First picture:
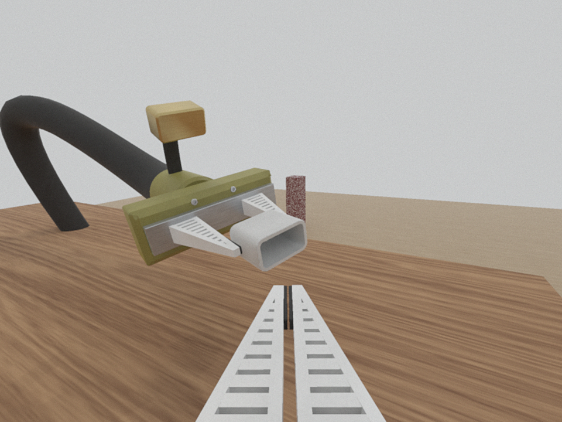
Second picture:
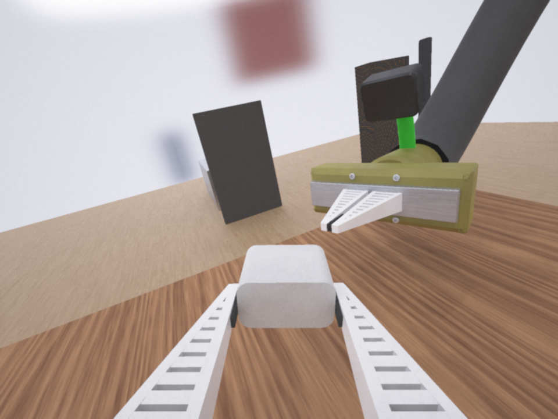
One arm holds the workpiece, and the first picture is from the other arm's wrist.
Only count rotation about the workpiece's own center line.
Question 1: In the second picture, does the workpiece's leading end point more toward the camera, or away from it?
Away
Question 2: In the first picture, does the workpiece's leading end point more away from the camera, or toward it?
Toward
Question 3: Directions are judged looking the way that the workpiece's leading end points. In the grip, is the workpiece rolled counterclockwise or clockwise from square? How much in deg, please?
0.4 degrees clockwise
